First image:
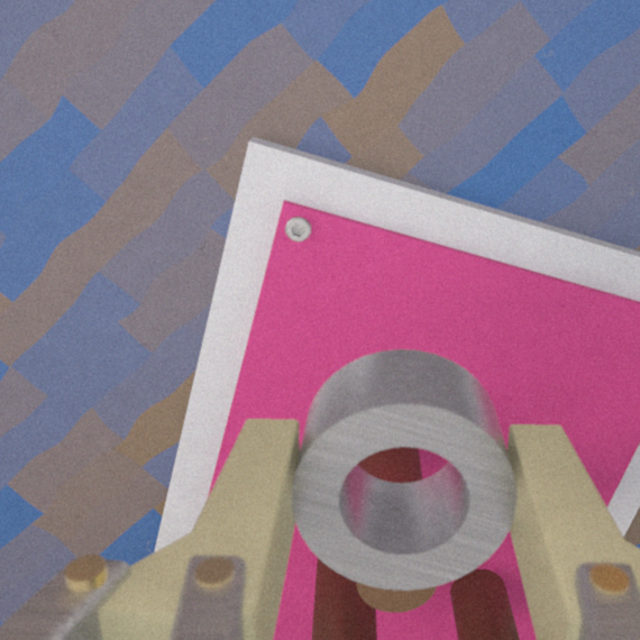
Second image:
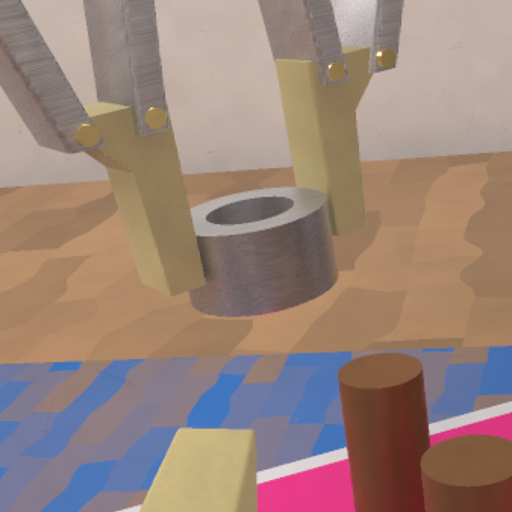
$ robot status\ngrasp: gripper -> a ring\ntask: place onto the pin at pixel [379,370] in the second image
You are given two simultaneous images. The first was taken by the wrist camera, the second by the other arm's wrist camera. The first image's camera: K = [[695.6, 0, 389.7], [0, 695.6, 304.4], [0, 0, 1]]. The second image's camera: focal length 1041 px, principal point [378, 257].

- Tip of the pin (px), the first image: [397, 581]
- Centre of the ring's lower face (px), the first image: [402, 436]
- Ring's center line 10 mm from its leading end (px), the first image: [403, 467]
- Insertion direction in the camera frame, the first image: [-0.05, -0.37, 0.93]
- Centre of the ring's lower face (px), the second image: [265, 287]
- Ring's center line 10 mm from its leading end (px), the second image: [257, 248]
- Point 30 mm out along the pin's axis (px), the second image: [364, 236]
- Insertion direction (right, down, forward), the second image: [0.11, 0.95, 0.30]
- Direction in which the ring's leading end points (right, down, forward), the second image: [0.14, 0.93, 0.33]
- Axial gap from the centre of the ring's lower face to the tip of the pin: 9.4 mm
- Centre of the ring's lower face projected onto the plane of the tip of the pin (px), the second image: [270, 323]
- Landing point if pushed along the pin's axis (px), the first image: [399, 410]
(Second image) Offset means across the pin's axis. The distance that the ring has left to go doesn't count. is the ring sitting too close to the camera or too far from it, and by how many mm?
too far from the camera, 37.4 mm
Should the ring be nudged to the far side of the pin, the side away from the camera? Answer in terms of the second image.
No
